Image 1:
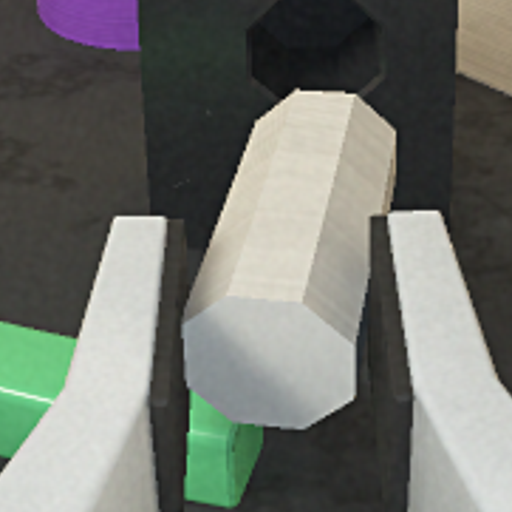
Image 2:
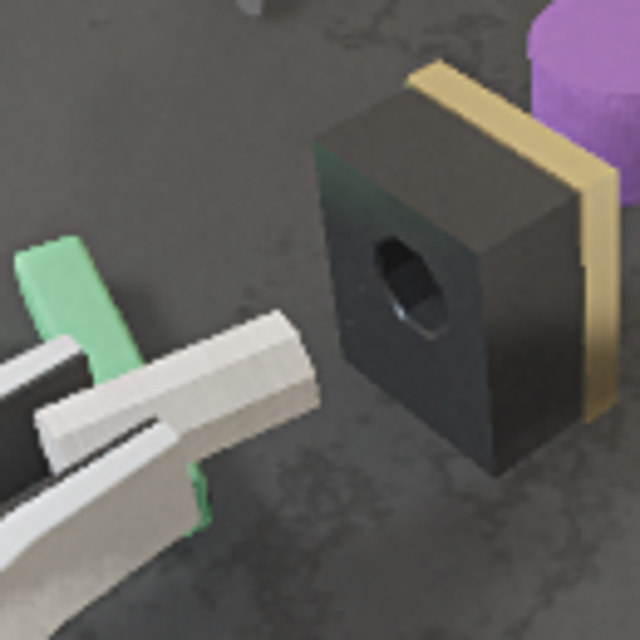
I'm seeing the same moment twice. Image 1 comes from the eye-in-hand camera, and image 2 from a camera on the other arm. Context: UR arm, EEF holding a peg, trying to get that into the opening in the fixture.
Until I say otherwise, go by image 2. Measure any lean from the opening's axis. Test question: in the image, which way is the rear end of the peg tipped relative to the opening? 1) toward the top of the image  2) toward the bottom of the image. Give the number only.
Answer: 1

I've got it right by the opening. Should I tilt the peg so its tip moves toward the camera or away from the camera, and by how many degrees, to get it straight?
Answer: Tip away from the camera, 7.0°
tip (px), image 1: (325, 151)
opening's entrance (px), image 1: (316, 54)
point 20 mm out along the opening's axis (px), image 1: (322, 124)
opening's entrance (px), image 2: (410, 287)
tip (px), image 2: (293, 360)
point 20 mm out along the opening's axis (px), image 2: (322, 341)
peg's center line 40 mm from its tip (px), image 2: (73, 455)
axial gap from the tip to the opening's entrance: 26.5 mm
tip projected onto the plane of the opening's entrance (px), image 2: (411, 288)
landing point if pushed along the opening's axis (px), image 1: (317, 55)
